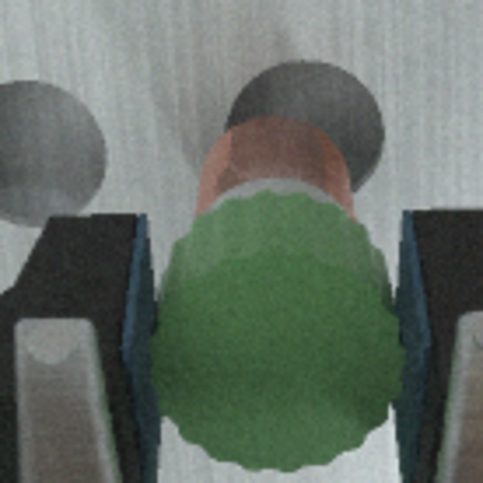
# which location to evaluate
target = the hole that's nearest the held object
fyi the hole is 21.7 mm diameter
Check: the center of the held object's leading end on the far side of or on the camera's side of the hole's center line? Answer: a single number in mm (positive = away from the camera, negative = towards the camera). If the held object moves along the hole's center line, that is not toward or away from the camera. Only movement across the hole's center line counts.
4.9
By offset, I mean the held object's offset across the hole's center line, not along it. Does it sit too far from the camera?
Yes.
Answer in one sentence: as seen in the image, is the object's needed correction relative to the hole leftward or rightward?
Its needed correction is rightward.
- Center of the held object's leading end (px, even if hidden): (274, 184)
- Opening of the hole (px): (304, 137)
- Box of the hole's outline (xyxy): [225, 60, 384, 210]
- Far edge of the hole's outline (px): (308, 210)
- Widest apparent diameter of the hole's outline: 159 px
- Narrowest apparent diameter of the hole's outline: 149 px
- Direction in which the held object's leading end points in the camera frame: [-0.02, -0.46, 0.89]
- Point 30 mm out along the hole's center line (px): (313, 224)
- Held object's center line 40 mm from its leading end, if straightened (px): (276, 328)
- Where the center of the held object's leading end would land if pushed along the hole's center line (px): (274, 172)
